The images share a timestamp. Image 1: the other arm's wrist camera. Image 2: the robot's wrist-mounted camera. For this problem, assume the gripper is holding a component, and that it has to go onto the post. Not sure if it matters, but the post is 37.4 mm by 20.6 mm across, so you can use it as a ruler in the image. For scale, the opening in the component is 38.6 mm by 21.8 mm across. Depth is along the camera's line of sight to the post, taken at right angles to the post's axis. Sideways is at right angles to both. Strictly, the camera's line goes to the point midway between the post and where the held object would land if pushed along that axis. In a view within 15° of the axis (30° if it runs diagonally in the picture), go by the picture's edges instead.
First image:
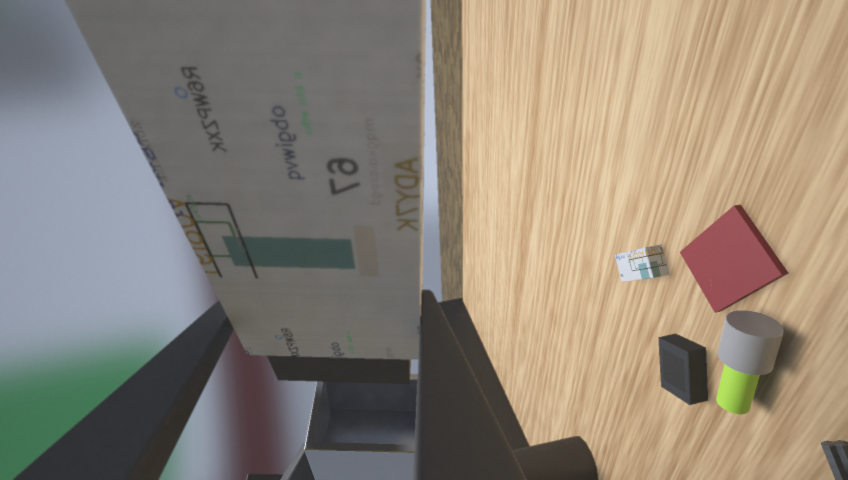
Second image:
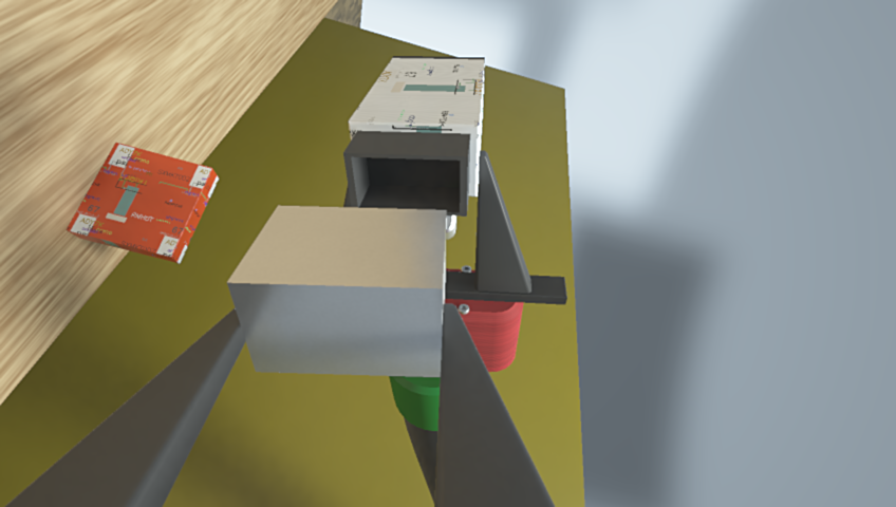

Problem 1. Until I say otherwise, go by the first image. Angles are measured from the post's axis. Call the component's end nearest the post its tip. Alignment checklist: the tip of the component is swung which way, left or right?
right

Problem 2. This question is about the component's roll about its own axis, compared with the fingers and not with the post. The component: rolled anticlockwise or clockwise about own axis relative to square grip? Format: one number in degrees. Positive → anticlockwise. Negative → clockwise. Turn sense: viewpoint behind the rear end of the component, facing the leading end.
0

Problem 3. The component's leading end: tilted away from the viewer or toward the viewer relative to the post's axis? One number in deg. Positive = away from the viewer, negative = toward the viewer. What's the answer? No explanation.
-3

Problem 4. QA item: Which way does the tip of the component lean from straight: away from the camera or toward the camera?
The tip leans 3° toward the camera.

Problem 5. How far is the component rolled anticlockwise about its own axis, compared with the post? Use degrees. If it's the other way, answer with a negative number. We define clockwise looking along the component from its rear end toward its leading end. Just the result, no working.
-1

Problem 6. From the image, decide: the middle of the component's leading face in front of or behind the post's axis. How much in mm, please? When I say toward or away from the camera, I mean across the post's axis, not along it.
7.9 mm in front

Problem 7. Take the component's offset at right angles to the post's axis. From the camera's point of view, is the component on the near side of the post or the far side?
The near side.

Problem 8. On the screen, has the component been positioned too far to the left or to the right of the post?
It has been positioned too far to the right.

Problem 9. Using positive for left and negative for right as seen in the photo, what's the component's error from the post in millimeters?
-5.5 mm
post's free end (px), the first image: [349, 350]
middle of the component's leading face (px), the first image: [377, 409]
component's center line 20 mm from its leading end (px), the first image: [377, 431]
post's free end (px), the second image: [407, 185]
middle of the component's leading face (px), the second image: [366, 249]
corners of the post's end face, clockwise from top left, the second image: [343, 152], [468, 156], [466, 216], [352, 212]
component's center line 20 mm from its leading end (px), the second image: [352, 297]
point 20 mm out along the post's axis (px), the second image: [395, 220]
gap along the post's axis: 26.1 mm
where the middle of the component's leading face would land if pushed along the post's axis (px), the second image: [384, 201]
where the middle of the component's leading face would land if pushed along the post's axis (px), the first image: [371, 369]

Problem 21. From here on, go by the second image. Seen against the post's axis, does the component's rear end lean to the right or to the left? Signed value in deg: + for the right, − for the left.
3
